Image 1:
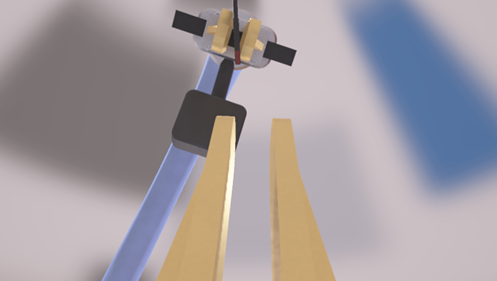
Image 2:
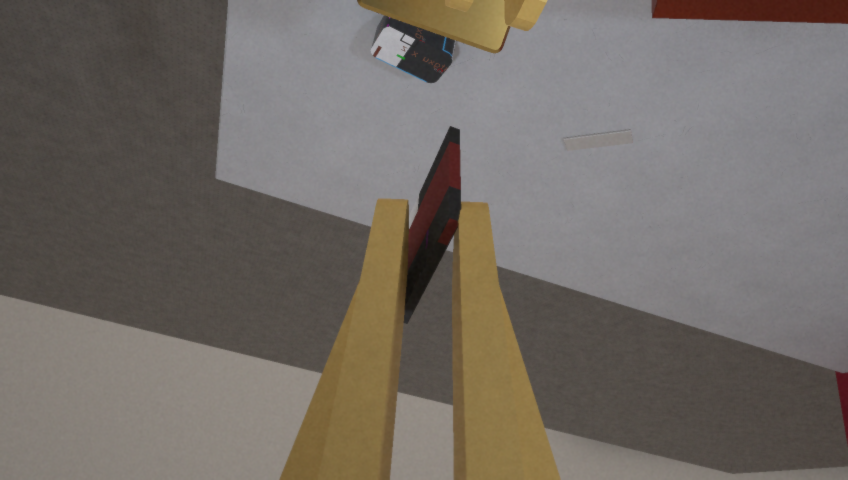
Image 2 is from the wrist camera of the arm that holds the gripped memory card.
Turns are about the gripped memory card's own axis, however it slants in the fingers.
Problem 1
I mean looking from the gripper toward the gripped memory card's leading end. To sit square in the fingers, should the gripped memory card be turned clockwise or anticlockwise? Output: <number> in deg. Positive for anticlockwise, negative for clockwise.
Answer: 19.9

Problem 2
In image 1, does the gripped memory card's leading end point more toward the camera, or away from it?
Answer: Toward

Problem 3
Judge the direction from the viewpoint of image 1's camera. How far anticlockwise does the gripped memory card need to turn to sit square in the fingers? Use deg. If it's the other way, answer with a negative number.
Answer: -19.9
